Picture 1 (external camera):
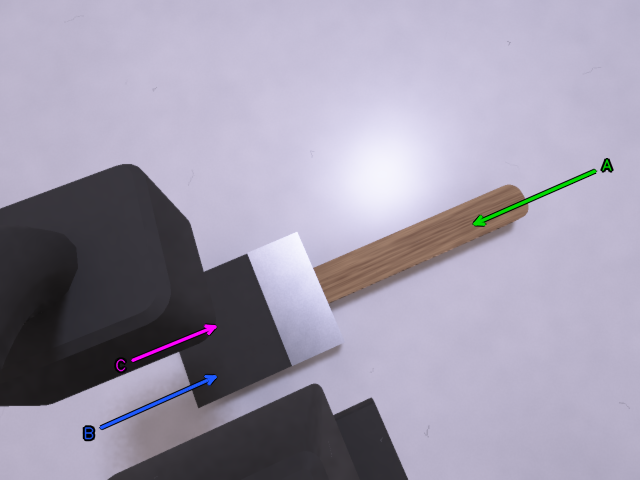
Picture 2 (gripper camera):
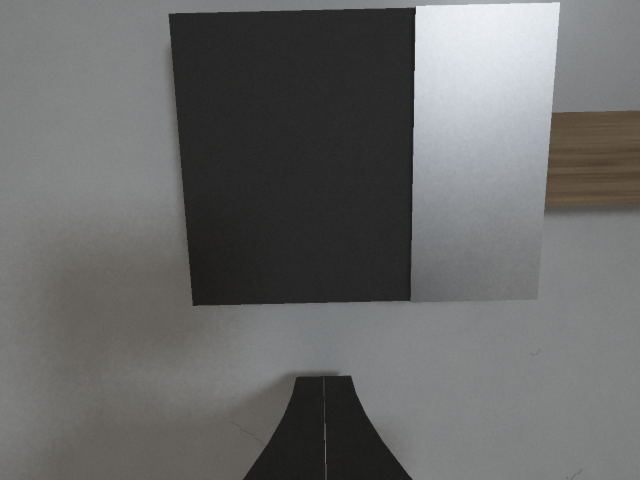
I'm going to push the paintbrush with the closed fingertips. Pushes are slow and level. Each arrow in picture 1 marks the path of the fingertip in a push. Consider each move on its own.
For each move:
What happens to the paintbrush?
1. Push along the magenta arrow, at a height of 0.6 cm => It slides along with almost no turn.
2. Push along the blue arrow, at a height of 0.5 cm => It slides along with almost no turn.
